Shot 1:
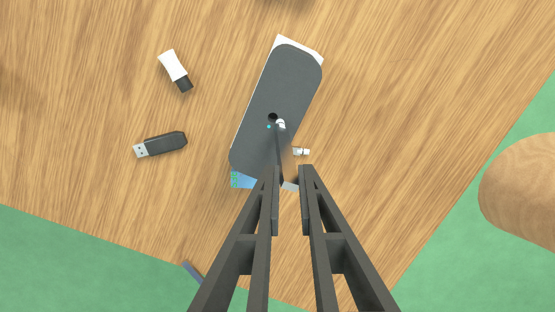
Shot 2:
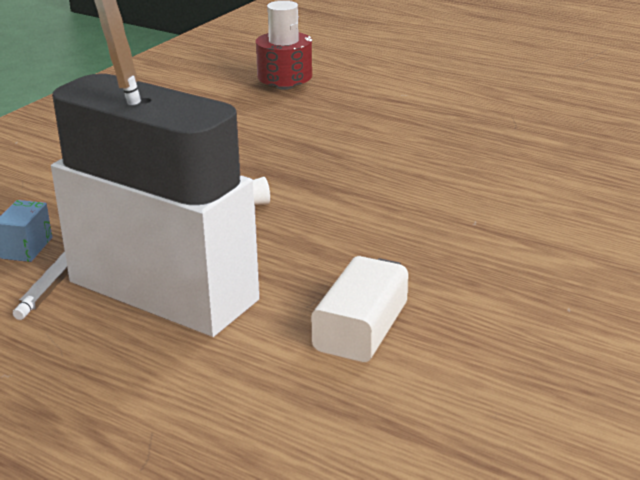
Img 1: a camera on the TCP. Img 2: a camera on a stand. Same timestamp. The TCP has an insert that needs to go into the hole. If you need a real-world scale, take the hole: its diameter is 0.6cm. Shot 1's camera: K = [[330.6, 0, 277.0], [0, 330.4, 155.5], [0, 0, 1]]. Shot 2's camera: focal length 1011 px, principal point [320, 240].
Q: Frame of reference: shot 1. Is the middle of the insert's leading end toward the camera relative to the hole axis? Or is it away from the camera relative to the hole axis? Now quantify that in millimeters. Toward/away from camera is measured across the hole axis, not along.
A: Away, 2.3 mm
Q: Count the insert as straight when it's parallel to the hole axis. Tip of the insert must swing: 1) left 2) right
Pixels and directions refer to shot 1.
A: 2
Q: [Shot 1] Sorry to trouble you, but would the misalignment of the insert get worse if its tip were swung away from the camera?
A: No
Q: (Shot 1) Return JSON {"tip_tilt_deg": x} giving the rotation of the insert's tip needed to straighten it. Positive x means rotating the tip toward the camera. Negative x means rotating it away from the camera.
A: {"tip_tilt_deg": -7}
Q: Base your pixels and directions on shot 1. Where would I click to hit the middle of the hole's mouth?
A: [272, 117]
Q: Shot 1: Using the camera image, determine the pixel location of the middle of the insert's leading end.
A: [279, 122]
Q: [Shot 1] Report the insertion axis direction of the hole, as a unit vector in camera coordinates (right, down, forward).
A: [0.02, -0.38, 0.93]
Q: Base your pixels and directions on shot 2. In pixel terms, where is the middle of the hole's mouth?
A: [143, 100]
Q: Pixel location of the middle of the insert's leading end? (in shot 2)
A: [134, 101]
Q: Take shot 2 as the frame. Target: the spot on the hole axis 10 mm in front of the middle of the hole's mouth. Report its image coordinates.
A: [141, 77]
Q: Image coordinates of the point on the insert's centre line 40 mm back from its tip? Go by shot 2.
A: [107, 6]
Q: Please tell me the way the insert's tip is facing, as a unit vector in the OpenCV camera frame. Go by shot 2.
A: [0.15, 0.82, 0.55]
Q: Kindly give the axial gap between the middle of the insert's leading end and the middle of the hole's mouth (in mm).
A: 1.1 mm
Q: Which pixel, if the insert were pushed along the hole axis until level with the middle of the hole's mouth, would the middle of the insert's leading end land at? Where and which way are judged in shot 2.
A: [134, 104]
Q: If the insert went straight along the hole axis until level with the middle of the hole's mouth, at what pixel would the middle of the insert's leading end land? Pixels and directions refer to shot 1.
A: [279, 122]
